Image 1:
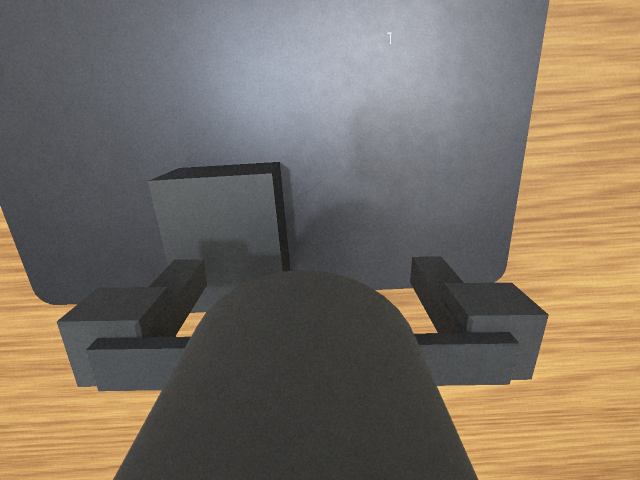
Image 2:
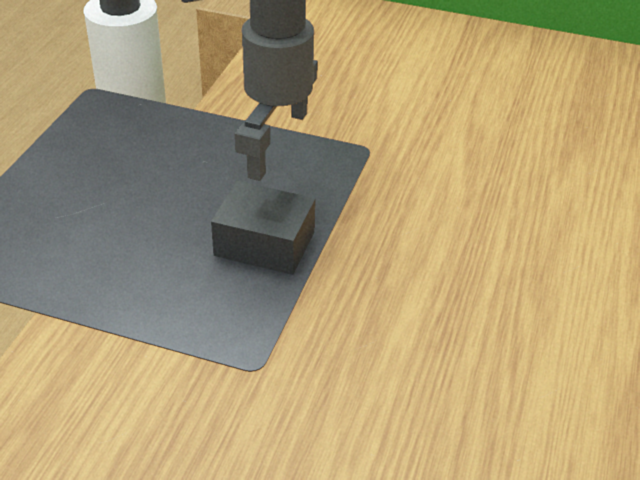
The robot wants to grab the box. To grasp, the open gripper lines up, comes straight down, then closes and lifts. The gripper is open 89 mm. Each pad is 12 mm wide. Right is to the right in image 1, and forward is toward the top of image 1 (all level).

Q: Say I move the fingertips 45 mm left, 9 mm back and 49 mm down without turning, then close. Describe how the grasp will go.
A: It's held firmly, and lifts cleanly.

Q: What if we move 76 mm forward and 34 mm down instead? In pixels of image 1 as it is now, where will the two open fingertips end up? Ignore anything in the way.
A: (208, 84) and (406, 83)

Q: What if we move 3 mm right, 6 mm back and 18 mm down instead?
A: (225, 266) and (406, 264)

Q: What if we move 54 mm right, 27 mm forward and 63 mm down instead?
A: (325, 182) and (478, 180)

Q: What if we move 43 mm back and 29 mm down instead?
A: (230, 318) and (389, 316)

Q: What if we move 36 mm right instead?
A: (289, 271) and (493, 268)

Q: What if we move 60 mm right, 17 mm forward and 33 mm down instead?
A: (339, 212) and (513, 210)

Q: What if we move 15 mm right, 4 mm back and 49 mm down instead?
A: (258, 239) and (413, 237)
